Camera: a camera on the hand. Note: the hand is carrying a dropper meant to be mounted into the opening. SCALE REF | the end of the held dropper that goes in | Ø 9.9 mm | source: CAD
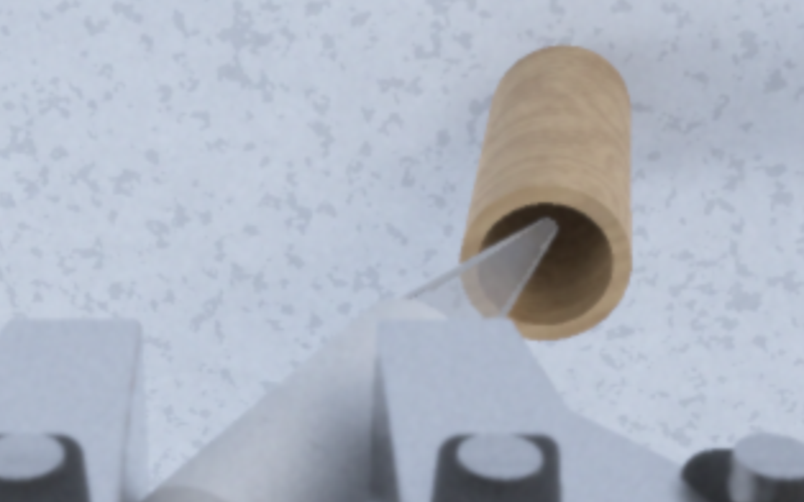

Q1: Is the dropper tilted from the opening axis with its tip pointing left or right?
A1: right
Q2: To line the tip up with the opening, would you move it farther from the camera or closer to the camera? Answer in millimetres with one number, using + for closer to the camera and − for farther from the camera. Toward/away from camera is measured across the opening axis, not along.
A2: -4
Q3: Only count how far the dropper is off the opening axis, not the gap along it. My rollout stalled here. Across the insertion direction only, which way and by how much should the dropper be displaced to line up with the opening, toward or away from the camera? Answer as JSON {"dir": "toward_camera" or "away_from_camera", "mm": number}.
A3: {"dir": "away_from_camera", "mm": 4}
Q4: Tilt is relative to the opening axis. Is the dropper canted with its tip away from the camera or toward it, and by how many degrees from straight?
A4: Tip away from the camera, 4°
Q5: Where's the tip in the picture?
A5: (547, 227)
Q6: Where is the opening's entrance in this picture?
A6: (544, 265)
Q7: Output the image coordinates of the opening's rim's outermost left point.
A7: (477, 260)
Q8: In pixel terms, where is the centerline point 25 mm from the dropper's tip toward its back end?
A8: (455, 316)
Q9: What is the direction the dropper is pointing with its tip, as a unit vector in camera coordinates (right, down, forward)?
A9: [0.47, -0.45, 0.76]
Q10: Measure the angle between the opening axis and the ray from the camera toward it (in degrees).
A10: 25
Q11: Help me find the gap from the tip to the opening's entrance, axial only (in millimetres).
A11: 0
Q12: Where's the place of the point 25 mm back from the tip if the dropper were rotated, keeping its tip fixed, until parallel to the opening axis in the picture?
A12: (535, 344)
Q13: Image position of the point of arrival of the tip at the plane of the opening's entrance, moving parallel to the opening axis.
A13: (547, 225)
